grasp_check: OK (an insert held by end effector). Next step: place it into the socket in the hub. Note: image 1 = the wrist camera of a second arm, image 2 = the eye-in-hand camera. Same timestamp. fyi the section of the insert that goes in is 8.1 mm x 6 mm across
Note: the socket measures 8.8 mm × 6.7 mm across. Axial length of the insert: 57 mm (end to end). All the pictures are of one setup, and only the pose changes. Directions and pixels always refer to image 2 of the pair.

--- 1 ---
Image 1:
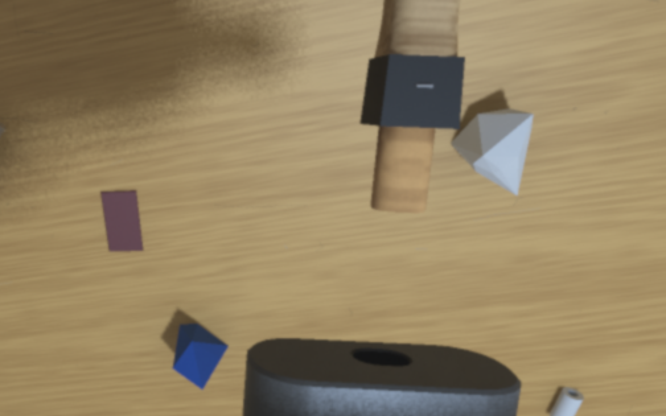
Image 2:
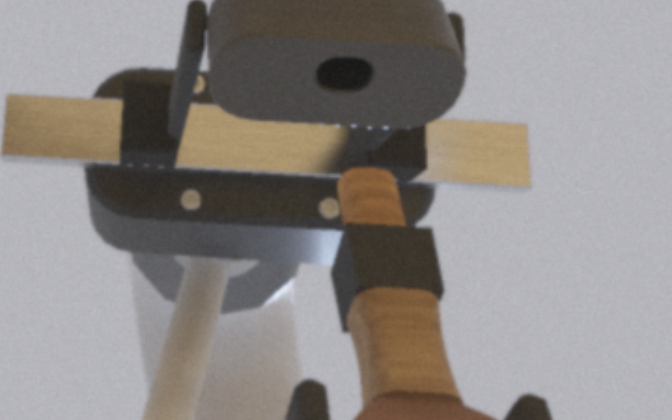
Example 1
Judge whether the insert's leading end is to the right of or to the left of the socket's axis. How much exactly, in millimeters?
0.0 mm

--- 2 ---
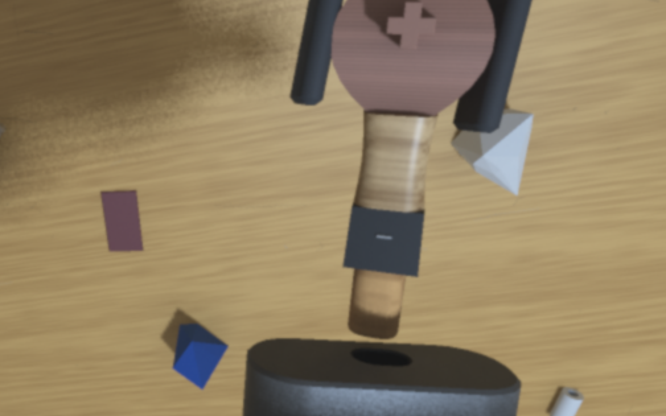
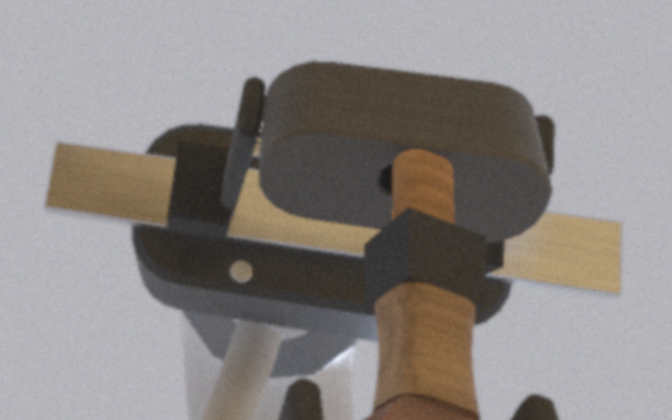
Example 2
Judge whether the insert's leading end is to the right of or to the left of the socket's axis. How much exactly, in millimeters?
1.8 mm right
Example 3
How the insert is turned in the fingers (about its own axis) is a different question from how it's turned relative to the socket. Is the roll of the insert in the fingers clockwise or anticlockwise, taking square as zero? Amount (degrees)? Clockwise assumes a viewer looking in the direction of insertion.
18° clockwise

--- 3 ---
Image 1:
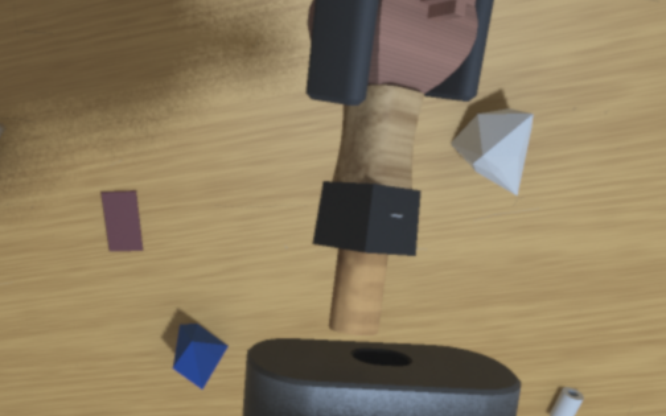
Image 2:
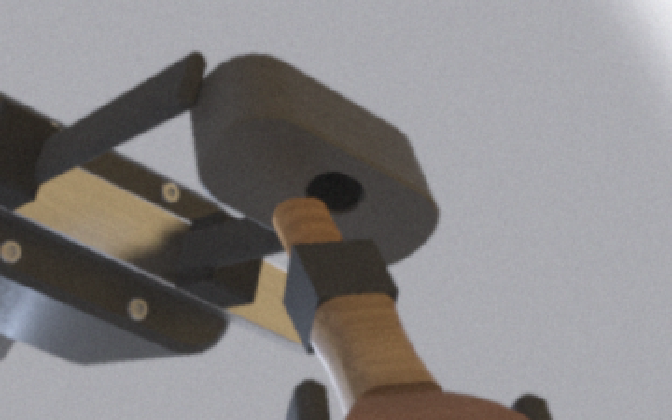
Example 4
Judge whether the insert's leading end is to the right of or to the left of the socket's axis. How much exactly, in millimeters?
5.9 mm left
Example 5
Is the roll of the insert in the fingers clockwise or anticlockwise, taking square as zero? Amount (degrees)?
1° anticlockwise

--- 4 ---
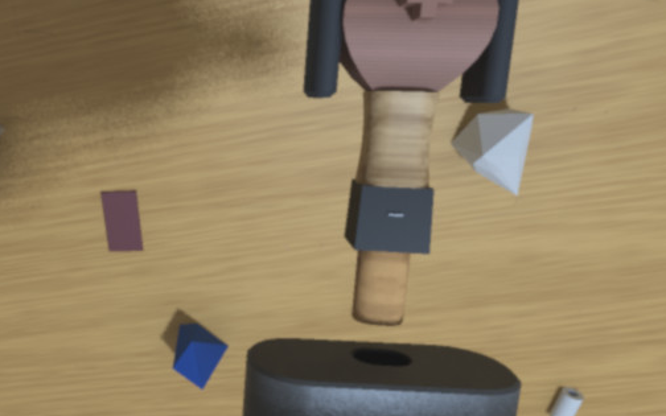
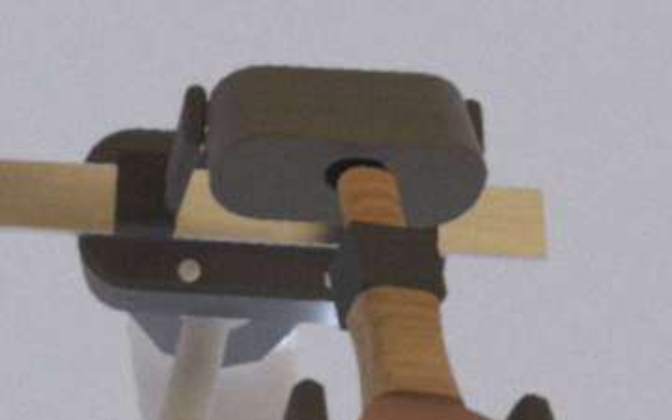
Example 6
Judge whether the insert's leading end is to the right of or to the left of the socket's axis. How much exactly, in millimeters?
1.2 mm right
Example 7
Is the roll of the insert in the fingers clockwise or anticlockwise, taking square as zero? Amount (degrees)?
6° clockwise
